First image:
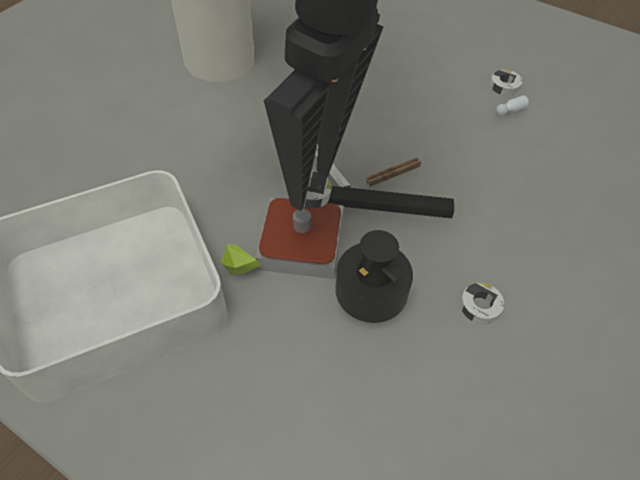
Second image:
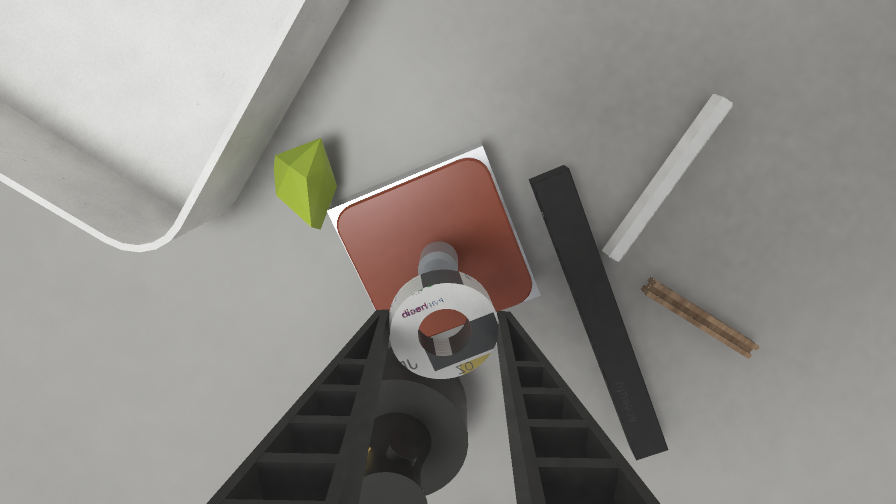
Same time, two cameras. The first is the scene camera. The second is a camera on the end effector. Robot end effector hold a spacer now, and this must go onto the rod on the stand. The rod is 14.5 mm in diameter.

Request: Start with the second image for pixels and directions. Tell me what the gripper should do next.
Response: Swing the spacer's rear end 8.1 degrees to the left and 4.4 degrees nearer to the camera, pivoting on its leading end. Shift the spacer 2.1 mm to the left and 5.0 mm nearer to the camera. Then slide it straight on.
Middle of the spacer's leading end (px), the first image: (308, 193)
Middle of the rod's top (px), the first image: (302, 214)
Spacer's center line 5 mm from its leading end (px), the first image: (309, 188)
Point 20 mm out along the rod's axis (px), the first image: (301, 198)
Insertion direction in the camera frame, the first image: [-0.02, 0.60, 0.80]
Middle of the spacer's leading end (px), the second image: (441, 316)
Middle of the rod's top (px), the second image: (437, 272)
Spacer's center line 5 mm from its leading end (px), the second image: (443, 324)
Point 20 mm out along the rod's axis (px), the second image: (436, 293)
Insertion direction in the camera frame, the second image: [0.02, -0.29, 0.96]
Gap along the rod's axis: 26.6 mm
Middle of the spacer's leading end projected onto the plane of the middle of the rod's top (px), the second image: (442, 286)
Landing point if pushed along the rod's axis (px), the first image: (308, 215)
